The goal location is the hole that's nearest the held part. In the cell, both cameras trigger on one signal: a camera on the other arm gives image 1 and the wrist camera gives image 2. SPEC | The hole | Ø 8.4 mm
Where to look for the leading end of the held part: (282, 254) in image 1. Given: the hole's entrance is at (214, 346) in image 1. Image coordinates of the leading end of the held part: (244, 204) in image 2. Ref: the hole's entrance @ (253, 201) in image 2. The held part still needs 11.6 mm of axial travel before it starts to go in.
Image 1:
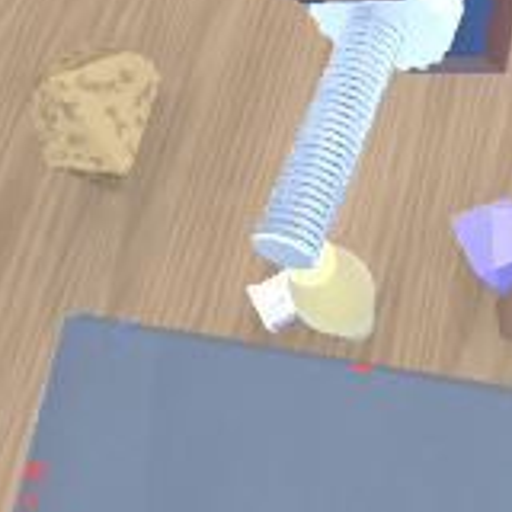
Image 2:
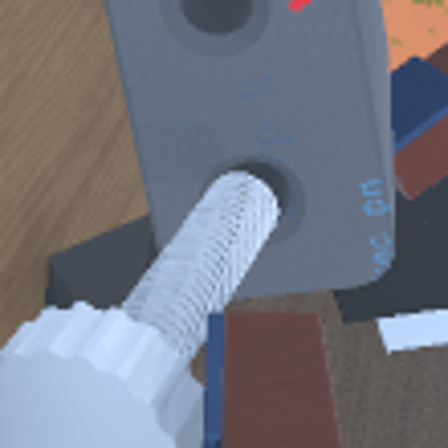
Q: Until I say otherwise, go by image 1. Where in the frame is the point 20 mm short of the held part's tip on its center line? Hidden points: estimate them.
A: (341, 112)
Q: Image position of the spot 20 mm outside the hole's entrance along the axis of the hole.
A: (252, 181)
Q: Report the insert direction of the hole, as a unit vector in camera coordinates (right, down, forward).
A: [-0.19, 0.96, -0.19]
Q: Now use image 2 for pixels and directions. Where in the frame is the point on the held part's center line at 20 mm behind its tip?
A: (170, 311)
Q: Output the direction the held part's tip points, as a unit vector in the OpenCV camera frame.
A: [0.35, -0.28, 0.89]
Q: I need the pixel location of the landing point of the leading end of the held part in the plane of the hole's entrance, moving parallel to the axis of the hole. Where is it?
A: (252, 150)
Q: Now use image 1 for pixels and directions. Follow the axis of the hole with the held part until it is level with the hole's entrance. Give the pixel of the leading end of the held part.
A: (260, 353)
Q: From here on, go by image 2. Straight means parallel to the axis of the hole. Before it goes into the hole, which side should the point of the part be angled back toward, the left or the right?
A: It should be angled back toward the left.
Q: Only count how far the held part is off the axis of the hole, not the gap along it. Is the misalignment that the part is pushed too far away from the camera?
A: No
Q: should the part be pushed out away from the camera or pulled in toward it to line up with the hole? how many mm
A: pushed out away from the camera, 6.5 mm
